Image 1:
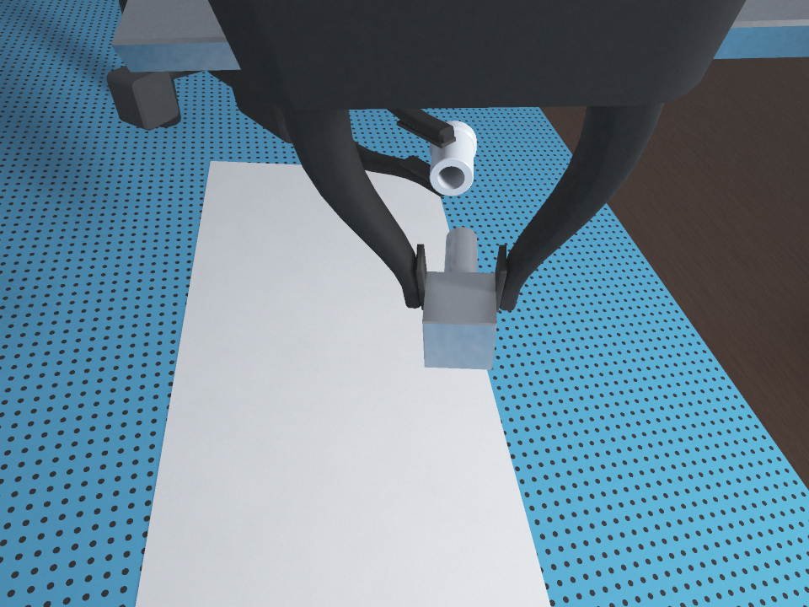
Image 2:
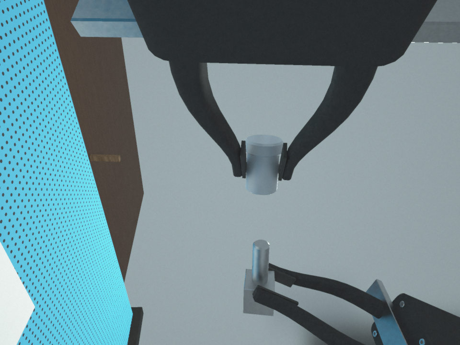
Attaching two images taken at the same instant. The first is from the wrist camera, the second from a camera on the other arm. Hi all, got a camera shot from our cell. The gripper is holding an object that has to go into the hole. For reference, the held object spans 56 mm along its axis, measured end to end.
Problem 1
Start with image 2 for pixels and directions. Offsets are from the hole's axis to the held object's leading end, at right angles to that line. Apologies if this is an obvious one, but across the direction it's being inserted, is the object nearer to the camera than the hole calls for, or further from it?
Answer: further
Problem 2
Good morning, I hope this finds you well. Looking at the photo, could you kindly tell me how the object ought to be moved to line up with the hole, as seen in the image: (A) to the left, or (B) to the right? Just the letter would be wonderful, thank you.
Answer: A
